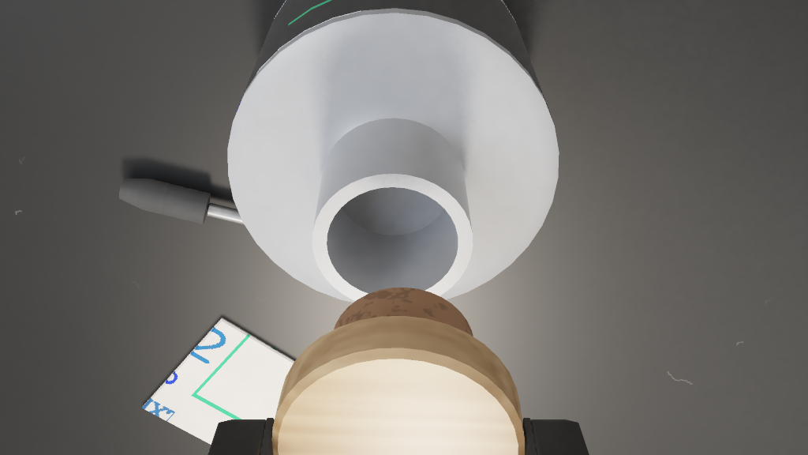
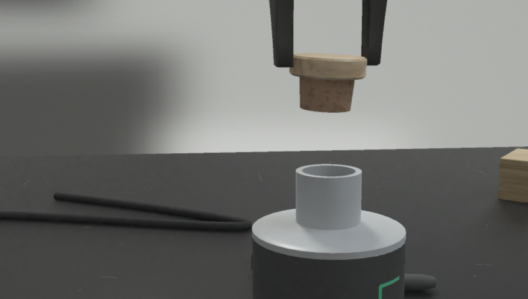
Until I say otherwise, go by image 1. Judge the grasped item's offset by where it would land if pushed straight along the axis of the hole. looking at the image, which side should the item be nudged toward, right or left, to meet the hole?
left
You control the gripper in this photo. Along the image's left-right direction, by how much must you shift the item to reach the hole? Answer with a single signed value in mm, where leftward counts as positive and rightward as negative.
+2 mm
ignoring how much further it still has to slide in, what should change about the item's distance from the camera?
make it closer
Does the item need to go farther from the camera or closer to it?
Closer to the camera, by 1 mm.
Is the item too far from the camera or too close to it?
Too far from the camera, by 1 mm.
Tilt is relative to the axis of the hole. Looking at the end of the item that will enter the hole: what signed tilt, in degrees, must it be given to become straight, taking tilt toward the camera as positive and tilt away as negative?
3°
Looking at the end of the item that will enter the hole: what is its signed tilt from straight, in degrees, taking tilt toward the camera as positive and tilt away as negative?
-3°
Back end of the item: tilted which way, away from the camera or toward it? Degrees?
Toward the camera, 3°
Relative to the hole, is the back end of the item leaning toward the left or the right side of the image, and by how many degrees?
Toward the left side, 2 degrees
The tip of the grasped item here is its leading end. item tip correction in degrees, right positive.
-2
